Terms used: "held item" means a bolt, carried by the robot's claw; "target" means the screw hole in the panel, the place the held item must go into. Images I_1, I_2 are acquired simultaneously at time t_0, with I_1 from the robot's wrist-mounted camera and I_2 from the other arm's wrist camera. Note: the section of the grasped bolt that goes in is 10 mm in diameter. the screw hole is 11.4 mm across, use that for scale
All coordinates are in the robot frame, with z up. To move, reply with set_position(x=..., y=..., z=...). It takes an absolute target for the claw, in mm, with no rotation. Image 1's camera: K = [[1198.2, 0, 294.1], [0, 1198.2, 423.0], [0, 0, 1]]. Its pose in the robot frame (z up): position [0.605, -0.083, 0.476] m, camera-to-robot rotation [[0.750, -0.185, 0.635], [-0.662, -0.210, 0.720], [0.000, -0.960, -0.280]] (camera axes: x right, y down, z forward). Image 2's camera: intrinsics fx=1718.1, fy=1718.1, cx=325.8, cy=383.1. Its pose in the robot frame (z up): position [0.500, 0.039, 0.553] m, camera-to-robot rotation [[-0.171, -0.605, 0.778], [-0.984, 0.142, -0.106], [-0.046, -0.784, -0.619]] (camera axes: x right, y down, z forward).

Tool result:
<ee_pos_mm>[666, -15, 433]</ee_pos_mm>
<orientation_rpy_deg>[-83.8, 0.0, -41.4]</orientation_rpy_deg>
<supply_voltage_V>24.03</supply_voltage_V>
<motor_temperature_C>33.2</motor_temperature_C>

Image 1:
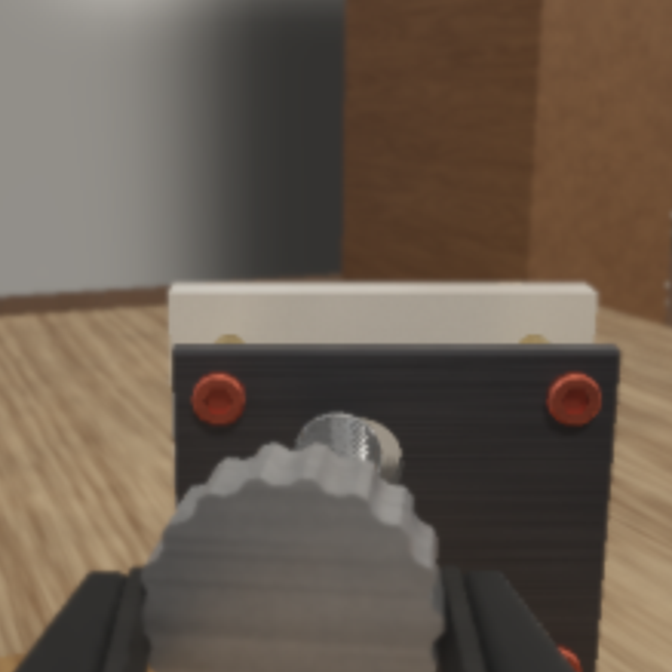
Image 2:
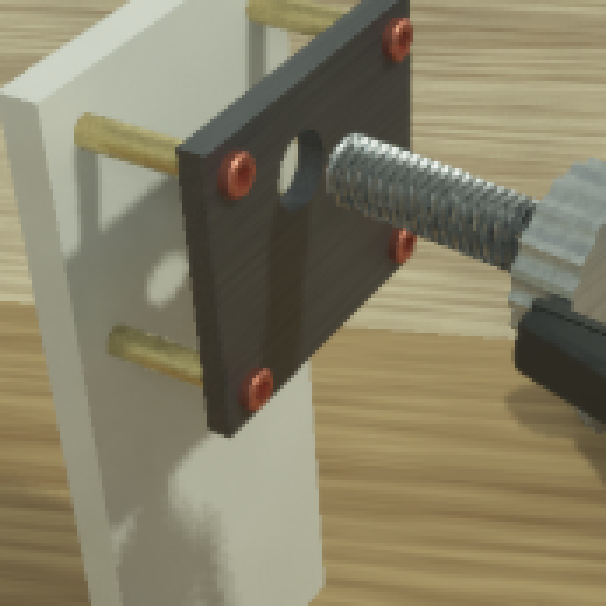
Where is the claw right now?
[666, -15, 433]
